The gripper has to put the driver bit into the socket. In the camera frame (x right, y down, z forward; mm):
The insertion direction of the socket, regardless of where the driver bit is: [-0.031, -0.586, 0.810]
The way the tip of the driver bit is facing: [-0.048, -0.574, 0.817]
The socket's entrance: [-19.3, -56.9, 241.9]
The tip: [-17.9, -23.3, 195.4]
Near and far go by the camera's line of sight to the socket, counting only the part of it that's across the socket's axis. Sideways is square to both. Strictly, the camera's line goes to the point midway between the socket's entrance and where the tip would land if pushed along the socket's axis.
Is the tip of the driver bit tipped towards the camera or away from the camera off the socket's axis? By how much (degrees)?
1° away
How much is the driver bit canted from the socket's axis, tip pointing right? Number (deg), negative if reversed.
-1
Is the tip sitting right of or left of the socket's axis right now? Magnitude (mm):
0.3 mm left
